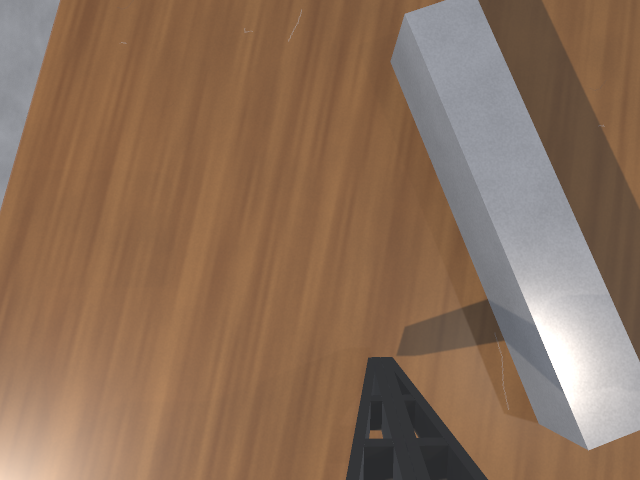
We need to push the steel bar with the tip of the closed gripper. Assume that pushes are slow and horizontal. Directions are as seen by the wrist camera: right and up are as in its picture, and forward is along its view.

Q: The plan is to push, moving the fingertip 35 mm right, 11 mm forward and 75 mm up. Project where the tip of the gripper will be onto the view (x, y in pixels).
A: [474, 149]

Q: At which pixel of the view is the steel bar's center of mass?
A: [507, 213]

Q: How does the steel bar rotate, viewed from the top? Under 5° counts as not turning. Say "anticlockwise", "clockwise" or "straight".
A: clockwise

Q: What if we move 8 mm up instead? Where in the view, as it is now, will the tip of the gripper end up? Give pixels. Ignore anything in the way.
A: [380, 345]

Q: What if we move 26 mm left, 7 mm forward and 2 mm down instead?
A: [301, 368]

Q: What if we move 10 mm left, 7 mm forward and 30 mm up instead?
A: [347, 277]
